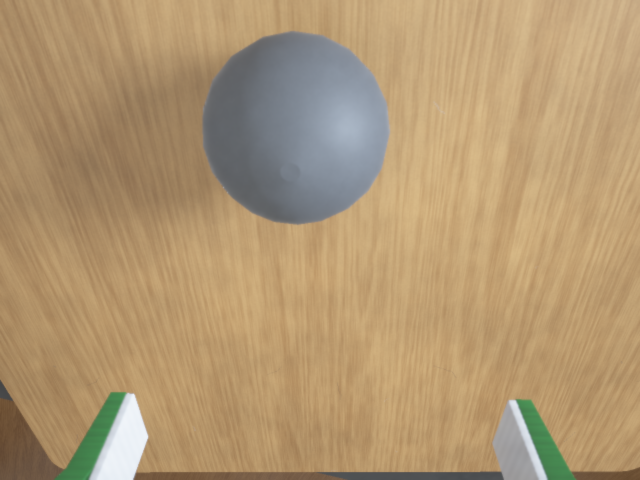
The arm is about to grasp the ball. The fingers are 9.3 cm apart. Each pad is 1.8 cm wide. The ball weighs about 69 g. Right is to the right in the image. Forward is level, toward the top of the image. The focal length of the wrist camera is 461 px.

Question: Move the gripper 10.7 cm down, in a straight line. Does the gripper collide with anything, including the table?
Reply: Yes.

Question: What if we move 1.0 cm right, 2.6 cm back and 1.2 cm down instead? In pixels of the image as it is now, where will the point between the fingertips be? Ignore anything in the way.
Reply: (353, 435)

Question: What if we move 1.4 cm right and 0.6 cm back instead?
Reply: (372, 432)

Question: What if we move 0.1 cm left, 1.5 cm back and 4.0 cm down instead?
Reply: (318, 344)

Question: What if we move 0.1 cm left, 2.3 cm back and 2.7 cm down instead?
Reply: (318, 390)
